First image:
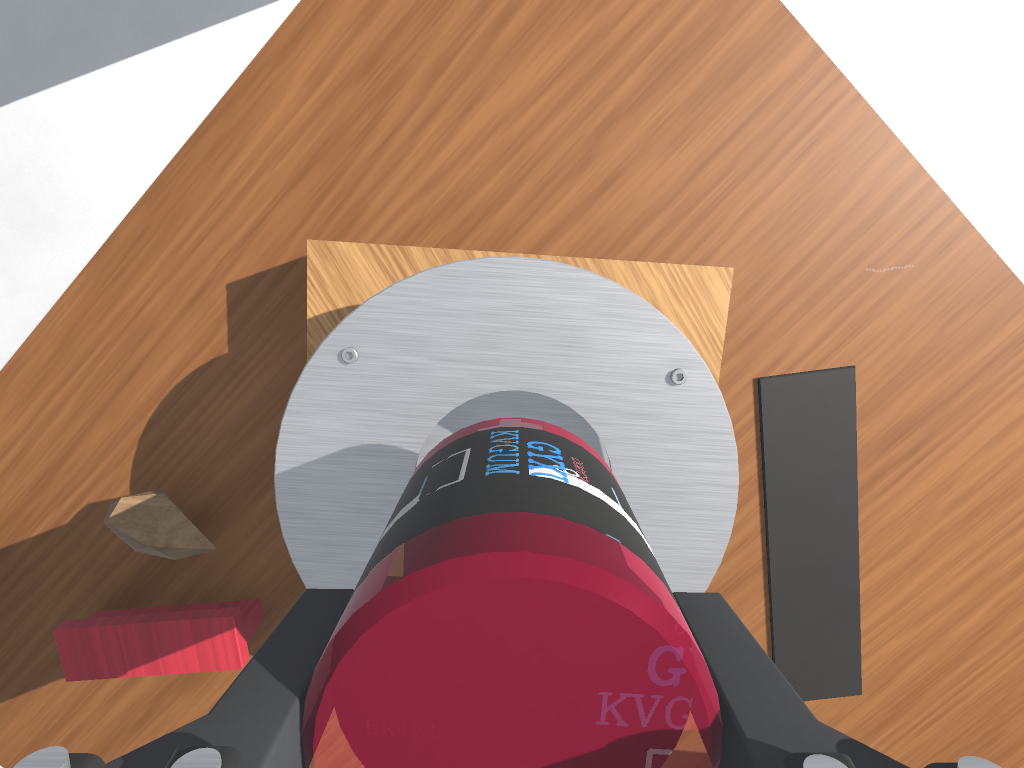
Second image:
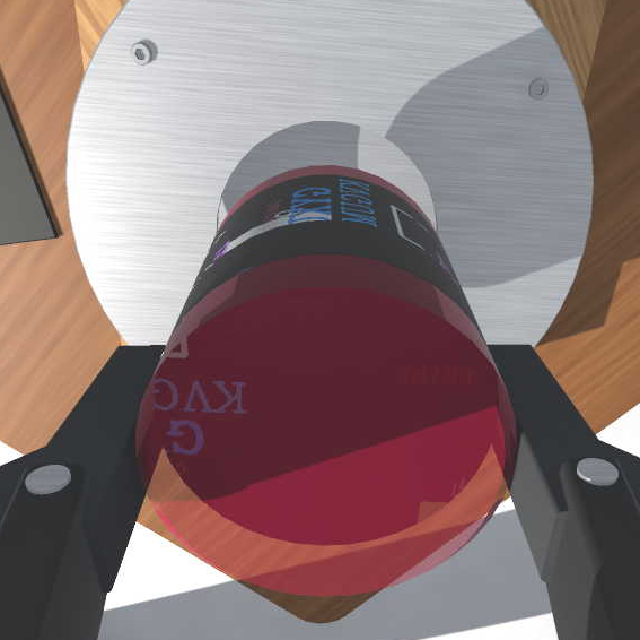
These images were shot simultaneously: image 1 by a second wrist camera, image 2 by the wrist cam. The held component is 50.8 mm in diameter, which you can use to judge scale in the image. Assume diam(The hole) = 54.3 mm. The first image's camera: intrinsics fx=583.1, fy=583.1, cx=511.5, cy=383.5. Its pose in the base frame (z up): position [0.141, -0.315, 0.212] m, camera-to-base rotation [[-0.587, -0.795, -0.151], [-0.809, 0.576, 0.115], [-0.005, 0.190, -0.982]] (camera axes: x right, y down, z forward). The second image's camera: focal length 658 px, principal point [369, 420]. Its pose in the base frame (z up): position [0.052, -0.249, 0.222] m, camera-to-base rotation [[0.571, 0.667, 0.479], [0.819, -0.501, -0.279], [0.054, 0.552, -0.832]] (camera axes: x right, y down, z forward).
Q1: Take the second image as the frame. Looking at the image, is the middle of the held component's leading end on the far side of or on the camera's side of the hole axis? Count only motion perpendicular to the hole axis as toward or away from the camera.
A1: far side
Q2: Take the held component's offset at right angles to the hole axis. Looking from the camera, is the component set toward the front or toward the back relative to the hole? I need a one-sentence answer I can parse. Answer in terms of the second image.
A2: It is set toward the back.
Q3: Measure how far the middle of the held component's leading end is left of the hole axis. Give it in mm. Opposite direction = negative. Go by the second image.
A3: 0.0
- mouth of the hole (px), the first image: [513, 488]
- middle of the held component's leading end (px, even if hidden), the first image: [513, 523]
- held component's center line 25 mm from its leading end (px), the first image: [512, 581]
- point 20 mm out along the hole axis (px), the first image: [512, 519]
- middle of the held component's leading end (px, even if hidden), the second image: [328, 287]
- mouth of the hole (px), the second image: [328, 240]
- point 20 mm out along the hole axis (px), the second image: [328, 269]
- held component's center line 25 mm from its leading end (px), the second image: [328, 339]
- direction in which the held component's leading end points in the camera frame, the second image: [-0.05, -0.55, 0.83]
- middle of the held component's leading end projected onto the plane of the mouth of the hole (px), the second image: [328, 246]
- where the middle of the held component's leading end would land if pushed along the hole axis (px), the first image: [513, 482]
